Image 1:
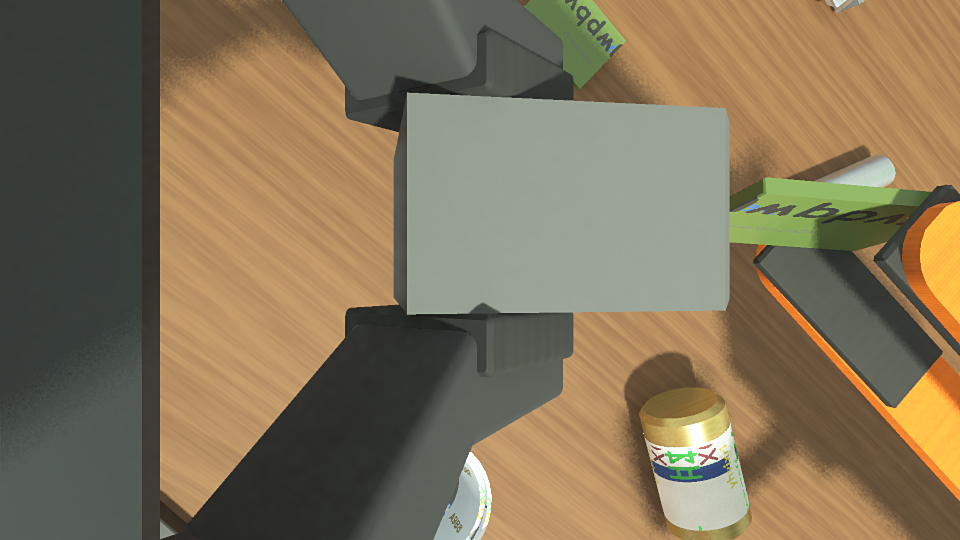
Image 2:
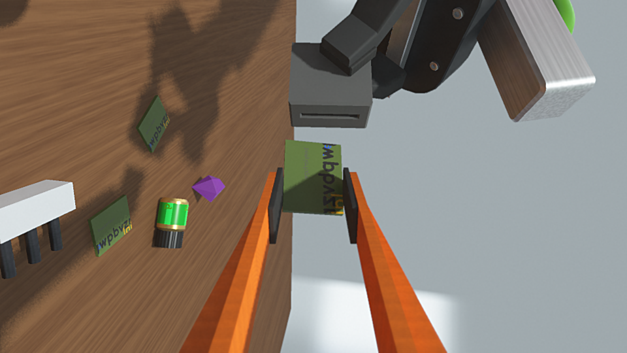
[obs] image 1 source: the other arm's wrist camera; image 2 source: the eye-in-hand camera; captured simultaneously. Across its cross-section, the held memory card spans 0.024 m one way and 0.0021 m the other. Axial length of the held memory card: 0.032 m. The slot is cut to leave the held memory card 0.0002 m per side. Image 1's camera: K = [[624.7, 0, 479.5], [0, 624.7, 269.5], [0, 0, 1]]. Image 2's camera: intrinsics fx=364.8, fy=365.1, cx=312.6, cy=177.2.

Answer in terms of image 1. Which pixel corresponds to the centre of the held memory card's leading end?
(713, 211)

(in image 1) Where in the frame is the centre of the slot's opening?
(656, 227)

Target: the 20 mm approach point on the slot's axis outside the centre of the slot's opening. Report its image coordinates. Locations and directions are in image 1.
(798, 229)

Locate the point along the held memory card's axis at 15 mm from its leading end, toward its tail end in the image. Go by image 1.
(810, 219)

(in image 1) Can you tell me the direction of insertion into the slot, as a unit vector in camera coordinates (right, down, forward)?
[-0.99, 0.00, -0.17]

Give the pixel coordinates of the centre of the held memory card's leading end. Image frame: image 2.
(313, 143)

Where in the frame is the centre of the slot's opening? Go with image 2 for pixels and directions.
(329, 116)

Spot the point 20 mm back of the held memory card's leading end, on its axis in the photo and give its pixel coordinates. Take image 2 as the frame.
(313, 185)

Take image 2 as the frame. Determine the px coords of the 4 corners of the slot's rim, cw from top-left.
(301, 114), (358, 115), (357, 118), (301, 117)

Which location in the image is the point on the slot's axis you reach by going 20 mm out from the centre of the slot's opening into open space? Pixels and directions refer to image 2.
(329, 157)

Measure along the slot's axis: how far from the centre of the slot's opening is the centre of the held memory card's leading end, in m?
0.012 m

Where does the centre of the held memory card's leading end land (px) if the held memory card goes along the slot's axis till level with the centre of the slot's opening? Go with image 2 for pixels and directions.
(313, 119)

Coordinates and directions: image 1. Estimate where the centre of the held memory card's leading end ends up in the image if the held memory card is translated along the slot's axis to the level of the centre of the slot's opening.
(633, 210)

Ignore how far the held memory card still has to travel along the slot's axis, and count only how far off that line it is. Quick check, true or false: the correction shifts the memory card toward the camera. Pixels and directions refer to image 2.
True

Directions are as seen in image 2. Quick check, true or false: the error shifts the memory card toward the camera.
False

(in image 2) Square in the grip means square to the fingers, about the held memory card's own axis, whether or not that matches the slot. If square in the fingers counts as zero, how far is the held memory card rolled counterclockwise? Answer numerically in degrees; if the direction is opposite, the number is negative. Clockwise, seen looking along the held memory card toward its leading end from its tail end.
-10.1

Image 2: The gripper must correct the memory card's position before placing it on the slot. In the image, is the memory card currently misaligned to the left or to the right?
To the left

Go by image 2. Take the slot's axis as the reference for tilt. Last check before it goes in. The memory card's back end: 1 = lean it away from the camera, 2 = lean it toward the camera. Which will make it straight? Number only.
1

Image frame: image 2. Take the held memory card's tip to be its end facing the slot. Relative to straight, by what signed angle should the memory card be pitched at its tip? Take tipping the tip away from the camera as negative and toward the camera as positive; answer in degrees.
+3.3°

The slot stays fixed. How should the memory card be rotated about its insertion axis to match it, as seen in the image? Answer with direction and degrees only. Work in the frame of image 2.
counterclockwise 10.1 degrees

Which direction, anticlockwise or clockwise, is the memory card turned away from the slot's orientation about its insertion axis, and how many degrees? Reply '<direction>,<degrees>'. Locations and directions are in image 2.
clockwise,10.1

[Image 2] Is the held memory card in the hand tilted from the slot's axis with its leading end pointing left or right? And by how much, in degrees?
1.5° left

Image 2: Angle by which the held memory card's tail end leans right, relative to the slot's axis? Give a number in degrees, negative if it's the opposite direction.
+1.5

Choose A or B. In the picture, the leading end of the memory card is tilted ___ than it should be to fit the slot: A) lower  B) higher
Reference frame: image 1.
B

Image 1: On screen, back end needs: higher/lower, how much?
Higher, 3.2°
